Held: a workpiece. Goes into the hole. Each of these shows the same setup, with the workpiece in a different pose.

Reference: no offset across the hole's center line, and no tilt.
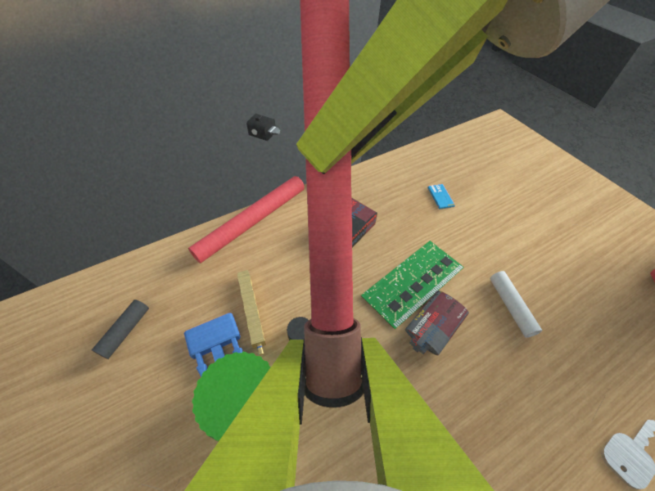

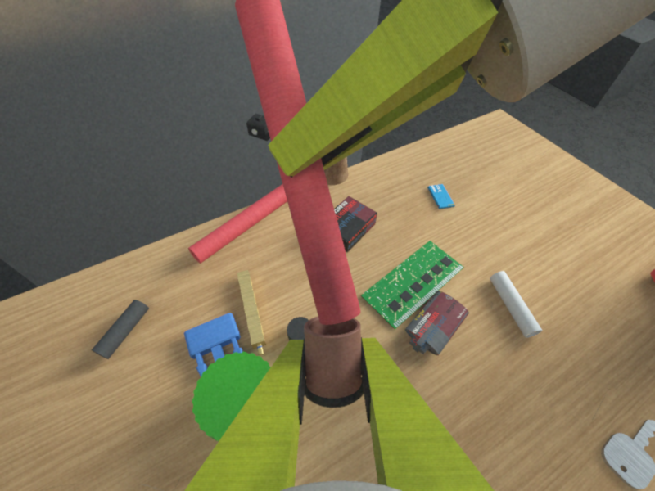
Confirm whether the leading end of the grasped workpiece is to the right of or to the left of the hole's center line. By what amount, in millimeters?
right, 3.4 mm

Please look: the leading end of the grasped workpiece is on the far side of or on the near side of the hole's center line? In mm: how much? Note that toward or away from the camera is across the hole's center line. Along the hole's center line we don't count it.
near side, 1.8 mm

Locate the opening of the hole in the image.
(332, 324)

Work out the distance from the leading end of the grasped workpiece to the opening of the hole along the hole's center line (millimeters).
4.1 mm

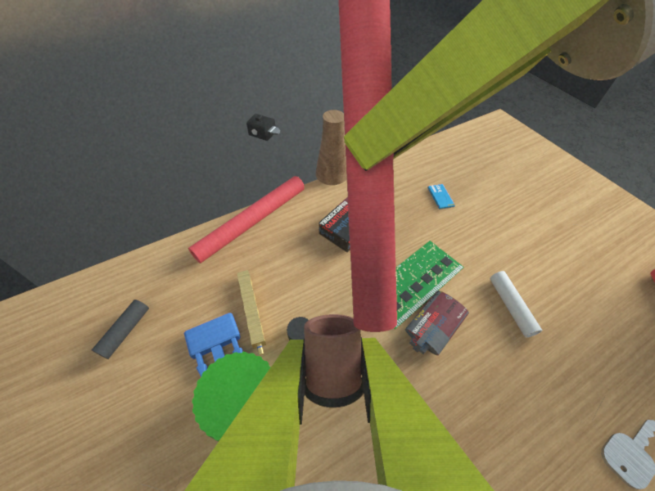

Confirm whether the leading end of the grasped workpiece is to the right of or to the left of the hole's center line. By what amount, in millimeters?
right, 17.7 mm

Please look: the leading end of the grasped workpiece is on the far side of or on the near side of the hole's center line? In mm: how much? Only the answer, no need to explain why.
near side, 3.8 mm

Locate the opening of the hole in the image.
(332, 324)

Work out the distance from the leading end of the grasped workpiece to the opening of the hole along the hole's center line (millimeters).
2.2 mm

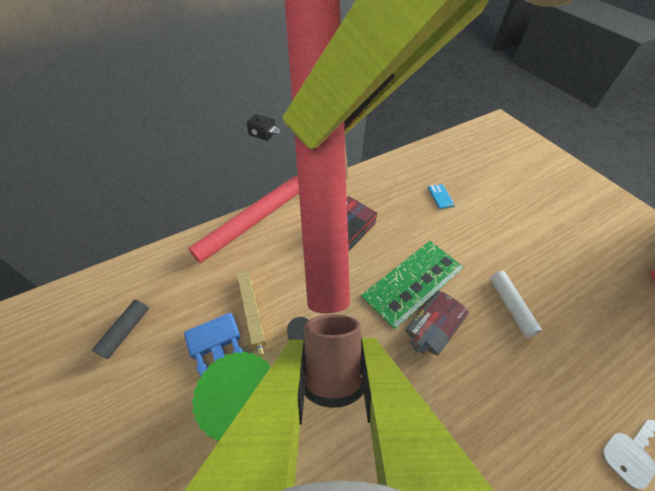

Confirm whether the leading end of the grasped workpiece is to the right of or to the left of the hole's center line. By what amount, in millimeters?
left, 1.3 mm

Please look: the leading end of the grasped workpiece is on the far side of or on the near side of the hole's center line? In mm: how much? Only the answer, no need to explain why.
near side, 2.4 mm

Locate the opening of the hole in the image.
(332, 324)

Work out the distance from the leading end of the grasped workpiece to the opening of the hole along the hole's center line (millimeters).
10.3 mm
